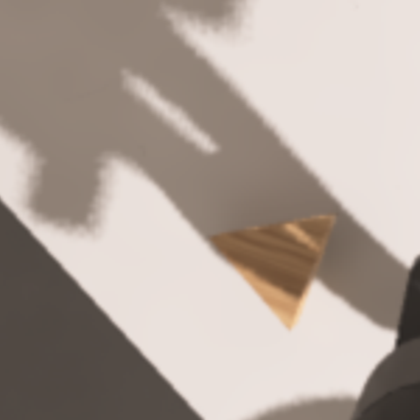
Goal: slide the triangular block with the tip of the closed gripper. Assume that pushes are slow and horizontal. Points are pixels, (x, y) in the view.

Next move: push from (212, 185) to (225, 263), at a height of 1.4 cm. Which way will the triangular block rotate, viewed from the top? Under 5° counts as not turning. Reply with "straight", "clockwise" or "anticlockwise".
anticlockwise
